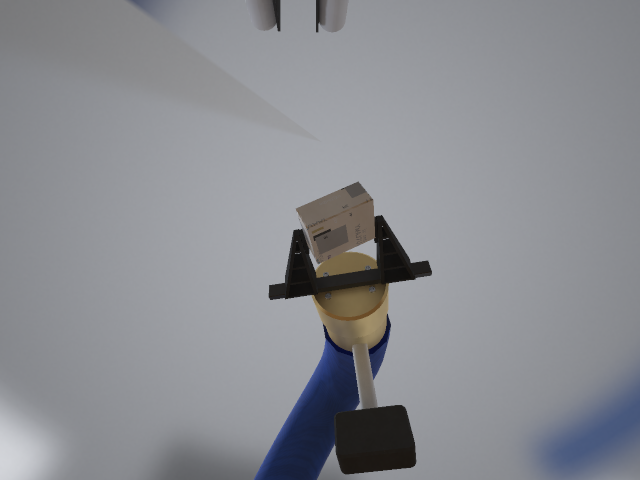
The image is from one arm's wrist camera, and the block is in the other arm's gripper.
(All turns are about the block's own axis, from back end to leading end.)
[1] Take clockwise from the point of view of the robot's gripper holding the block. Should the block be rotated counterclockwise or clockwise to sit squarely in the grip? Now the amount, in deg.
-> counterclockwise, 19°
